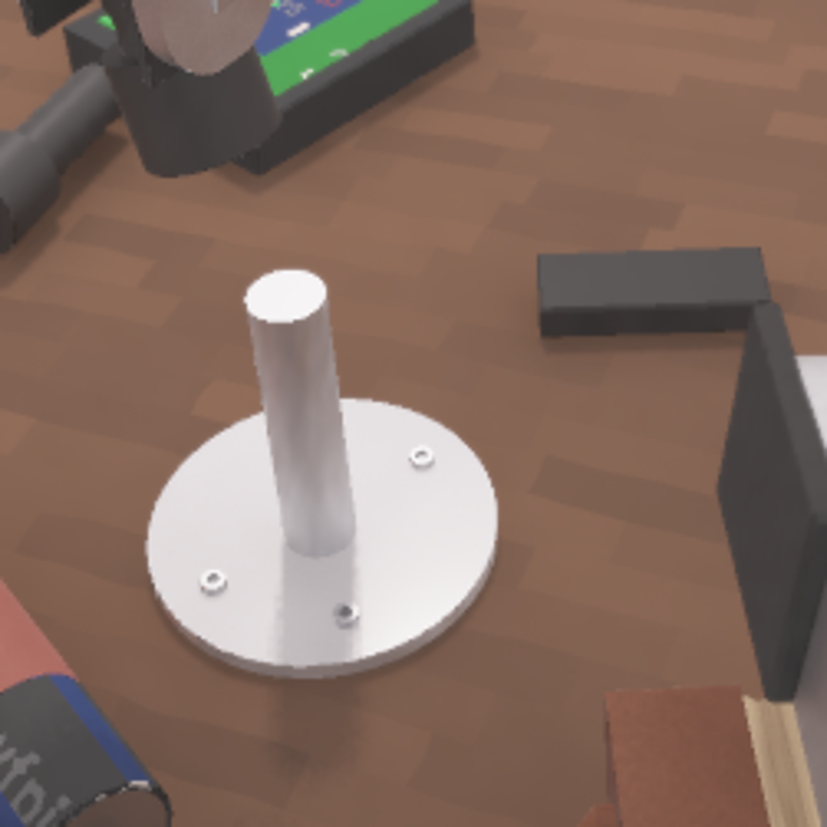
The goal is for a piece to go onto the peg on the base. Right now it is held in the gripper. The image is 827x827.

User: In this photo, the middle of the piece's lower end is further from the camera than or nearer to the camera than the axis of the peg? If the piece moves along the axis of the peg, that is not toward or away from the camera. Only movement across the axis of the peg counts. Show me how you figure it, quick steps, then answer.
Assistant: Leading end at x=213, y=142, peg at x=285, y=295
Gap along the axis ≈ 28.2 mm
Pushed straight on, it lands at x=241, y=308
Its miss has a component of 5.2 px nearer to the camera
Scale that way ≈ 4.52 px/mm
Offset = 5.2 / 4.52 = 1.2 mm
=> nearer
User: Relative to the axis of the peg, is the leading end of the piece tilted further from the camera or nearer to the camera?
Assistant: nearer
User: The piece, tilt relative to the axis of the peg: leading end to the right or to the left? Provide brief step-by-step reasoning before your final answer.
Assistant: Leading end at x=213, y=142
10 mm back along its center line: x=186, y=74
If it were straight, that would be at x=202, y=78
The difference has a component of 15.7 px to the left
At about 7.79 px/mm, that's 15.7 / 7.79 = 2.0 mm
Its rear end leans asin(2.0 / 10) = 12° that way, so its leading end points to the right
=> right
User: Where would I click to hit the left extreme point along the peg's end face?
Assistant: x=246, y=302
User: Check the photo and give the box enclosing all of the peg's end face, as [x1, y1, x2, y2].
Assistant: [245, 270, 325, 321]
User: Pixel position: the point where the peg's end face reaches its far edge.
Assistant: x=281, y=271
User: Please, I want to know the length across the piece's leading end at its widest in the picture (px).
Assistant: 147
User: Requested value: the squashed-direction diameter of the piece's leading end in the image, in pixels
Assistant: 49
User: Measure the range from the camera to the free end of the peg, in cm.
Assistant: 24.5 cm
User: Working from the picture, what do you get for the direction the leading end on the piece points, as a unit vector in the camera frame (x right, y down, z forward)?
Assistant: [0.32, 0.90, 0.31]
